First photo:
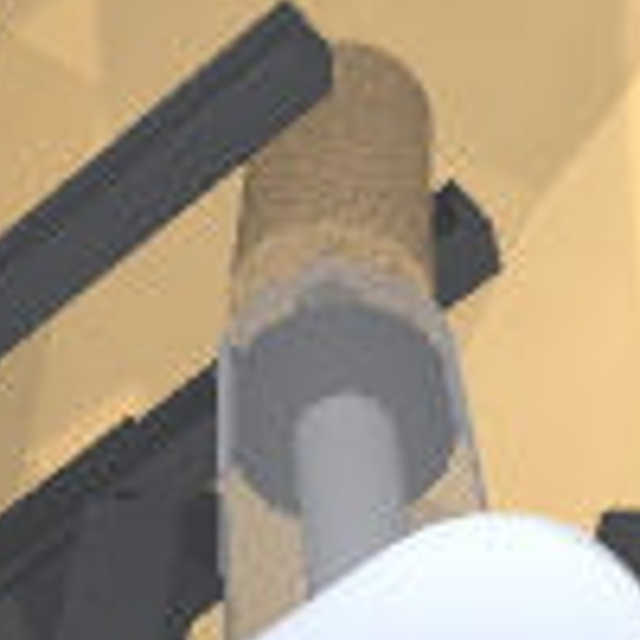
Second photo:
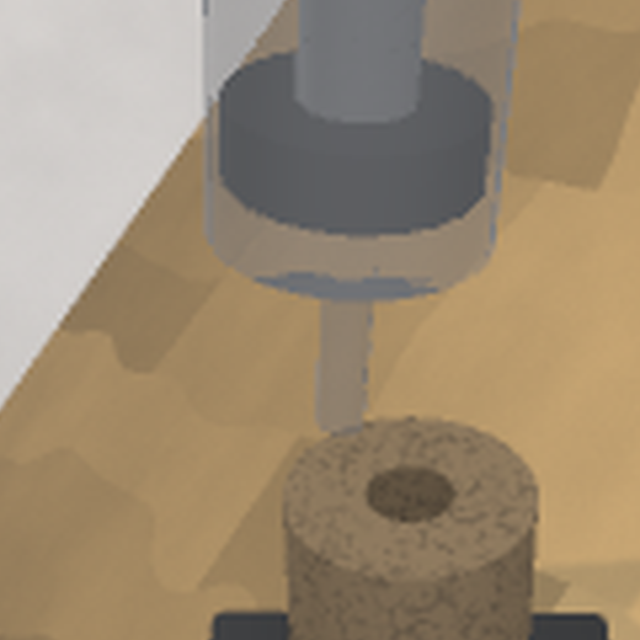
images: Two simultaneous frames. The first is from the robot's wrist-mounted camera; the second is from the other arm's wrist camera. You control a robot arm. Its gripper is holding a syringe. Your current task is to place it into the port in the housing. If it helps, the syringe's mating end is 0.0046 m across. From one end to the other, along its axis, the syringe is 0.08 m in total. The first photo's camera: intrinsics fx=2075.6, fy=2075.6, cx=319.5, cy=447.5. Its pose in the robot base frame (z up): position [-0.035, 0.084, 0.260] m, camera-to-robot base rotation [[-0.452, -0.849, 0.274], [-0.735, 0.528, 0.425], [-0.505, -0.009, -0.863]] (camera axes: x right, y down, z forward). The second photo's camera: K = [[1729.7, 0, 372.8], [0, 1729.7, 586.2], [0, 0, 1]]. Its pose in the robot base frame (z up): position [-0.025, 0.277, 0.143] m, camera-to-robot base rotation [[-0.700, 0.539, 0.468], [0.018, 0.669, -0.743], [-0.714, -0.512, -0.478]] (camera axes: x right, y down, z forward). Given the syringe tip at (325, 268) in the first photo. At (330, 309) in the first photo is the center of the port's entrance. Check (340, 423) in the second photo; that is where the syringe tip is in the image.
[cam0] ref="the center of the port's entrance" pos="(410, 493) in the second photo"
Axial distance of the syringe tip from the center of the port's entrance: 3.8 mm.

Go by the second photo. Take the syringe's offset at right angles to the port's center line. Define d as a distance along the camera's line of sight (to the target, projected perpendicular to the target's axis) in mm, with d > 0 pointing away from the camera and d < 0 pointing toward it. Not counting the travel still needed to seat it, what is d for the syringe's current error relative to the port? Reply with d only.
5
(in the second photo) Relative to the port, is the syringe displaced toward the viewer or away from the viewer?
Away from the viewer
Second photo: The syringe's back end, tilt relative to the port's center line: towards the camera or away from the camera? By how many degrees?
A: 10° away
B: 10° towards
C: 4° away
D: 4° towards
C
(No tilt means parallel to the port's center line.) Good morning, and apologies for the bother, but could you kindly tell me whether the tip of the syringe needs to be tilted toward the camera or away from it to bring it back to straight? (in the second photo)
Away
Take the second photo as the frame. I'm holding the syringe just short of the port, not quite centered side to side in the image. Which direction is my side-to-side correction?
Rightward.
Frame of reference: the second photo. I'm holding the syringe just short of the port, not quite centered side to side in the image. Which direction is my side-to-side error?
Leftward.
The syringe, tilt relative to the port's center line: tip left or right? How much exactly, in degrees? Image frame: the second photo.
4° left
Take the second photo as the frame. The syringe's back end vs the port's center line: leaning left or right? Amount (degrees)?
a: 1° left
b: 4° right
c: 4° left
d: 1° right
b
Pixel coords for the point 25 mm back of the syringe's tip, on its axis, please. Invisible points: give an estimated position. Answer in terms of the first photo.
(342, 415)
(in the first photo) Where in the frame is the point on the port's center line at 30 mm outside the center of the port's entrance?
(319, 488)
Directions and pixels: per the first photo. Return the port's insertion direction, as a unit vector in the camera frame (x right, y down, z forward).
[0.04, -0.59, 0.80]
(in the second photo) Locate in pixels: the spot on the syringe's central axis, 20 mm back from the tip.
(351, 200)
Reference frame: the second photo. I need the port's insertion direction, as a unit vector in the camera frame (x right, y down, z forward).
[0.01, 0.74, 0.67]
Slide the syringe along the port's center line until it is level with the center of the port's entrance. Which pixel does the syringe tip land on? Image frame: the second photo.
(341, 459)
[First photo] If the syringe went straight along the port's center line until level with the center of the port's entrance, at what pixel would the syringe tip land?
(326, 247)
